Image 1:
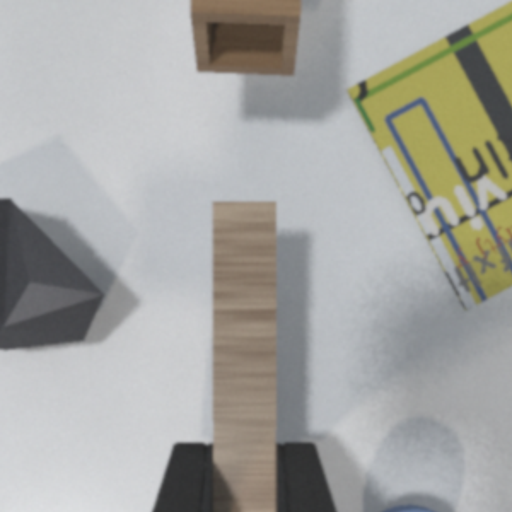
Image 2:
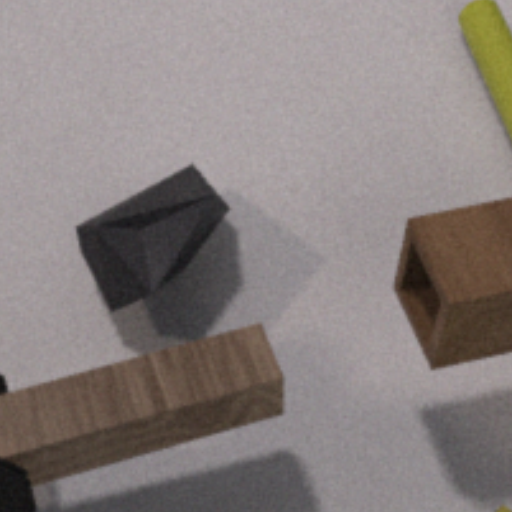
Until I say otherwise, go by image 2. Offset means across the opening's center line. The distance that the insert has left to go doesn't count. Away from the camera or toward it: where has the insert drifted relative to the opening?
Away from it
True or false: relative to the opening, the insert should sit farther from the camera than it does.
False
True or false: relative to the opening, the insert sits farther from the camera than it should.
True
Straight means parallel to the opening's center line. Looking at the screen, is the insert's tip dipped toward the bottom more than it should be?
No
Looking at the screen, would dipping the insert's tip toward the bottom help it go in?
Yes
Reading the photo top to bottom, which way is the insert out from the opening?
Toward the bottom
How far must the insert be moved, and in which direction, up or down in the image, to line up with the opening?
7 mm up
